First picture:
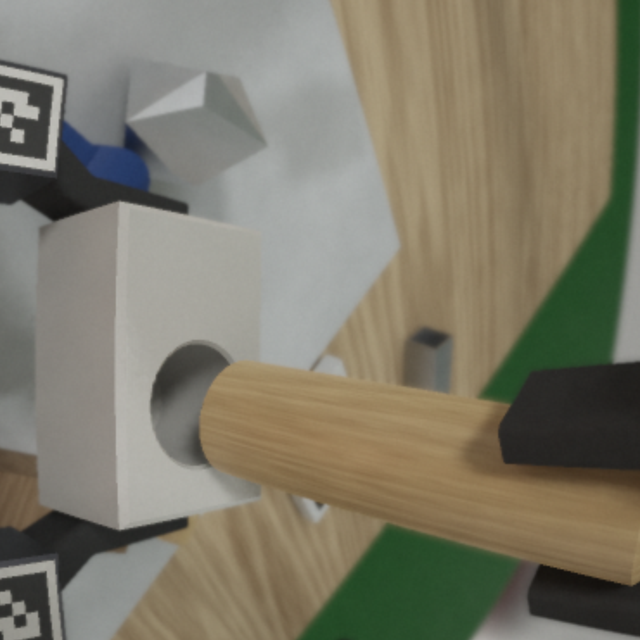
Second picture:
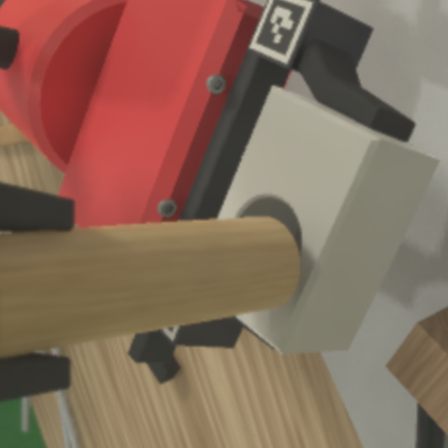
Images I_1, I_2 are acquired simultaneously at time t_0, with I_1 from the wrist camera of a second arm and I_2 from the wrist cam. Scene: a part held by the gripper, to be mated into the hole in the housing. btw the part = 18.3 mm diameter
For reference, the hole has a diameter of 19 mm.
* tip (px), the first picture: (235, 416)
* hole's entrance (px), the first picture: (200, 405)
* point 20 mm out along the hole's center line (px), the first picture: (301, 410)
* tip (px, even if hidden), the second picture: (269, 262)
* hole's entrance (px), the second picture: (263, 242)
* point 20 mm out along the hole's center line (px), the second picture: (192, 235)
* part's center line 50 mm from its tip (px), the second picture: (50, 289)
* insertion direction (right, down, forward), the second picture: [0.69, 0.00, 0.73]
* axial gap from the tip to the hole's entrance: 2.4 mm
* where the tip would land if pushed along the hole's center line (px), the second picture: (276, 263)
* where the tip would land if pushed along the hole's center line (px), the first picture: (224, 415)
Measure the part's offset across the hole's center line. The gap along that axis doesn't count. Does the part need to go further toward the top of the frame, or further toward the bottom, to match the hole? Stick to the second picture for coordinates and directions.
Further toward the top
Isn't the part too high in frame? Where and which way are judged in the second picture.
No
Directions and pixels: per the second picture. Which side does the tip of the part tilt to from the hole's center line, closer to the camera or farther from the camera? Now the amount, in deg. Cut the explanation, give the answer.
closer, 1 degree
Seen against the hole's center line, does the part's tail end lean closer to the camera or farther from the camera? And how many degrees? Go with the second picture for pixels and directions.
farther, 1 degree
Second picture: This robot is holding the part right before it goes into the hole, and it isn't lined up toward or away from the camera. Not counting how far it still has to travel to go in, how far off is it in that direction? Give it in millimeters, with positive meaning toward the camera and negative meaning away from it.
+4.1 mm
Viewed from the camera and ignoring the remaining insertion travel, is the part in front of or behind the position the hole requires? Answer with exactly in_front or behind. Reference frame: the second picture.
in_front
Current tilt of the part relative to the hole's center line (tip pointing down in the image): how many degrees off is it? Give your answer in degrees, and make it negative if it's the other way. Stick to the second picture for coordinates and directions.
-8
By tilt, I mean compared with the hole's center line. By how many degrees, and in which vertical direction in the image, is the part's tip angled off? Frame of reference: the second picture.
8° up
